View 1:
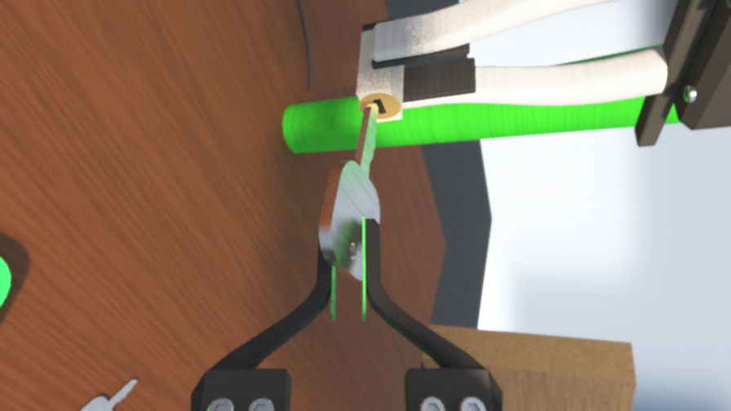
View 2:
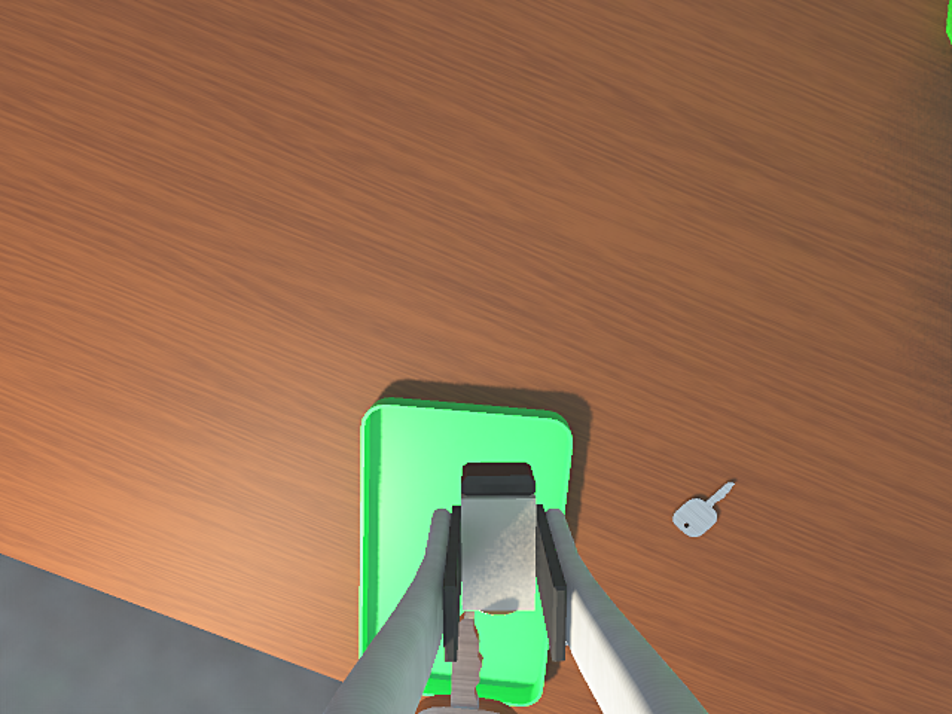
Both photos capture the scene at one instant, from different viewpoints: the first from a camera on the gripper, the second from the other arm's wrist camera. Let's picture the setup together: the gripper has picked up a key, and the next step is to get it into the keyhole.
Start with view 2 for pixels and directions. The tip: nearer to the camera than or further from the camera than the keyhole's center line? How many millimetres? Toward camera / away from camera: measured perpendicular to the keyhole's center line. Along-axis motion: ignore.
0.2 mm nearer
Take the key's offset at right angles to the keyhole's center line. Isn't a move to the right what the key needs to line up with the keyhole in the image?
Yes
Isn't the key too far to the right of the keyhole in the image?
No
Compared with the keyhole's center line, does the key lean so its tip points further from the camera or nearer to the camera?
Nearer
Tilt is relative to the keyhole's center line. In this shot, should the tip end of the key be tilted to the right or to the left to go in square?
It should be tilted to the left.
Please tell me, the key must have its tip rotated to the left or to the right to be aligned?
To the left.
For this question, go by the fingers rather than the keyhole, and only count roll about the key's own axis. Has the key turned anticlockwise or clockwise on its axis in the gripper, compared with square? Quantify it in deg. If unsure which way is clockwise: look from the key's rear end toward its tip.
22° anticlockwise
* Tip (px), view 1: [373, 106]
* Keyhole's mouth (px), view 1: [379, 106]
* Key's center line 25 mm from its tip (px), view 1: [360, 179]
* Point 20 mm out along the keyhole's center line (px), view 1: [376, 162]
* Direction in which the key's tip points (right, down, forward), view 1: [0.15, -0.89, 0.43]
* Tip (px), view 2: [469, 614]
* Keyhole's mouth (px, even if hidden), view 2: [497, 595]
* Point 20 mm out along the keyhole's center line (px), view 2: [497, 676]
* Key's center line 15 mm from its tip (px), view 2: [467, 670]
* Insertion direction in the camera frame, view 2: [-0.01, -0.99, -0.14]
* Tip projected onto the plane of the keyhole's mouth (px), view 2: [469, 595]
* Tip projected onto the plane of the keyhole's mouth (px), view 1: [374, 93]
